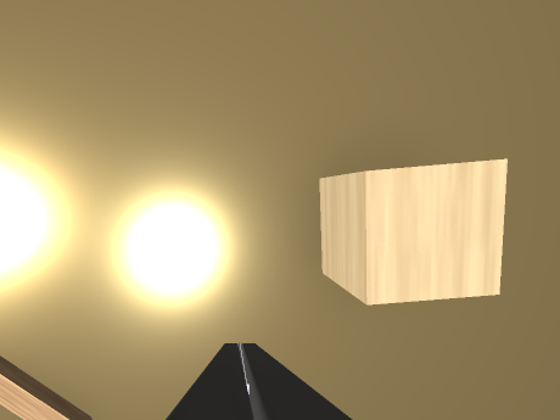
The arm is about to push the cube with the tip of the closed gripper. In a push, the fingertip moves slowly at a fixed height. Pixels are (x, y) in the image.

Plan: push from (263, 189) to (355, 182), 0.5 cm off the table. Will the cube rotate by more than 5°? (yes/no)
yes
